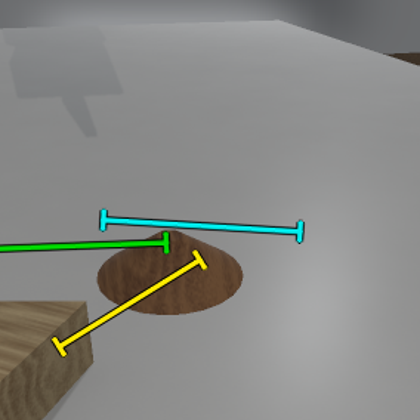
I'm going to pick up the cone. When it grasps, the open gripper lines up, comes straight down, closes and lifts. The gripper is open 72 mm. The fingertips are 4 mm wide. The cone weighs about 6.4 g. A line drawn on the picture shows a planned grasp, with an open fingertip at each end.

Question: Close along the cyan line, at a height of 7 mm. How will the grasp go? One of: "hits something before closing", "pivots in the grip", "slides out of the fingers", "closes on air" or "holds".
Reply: closes on air
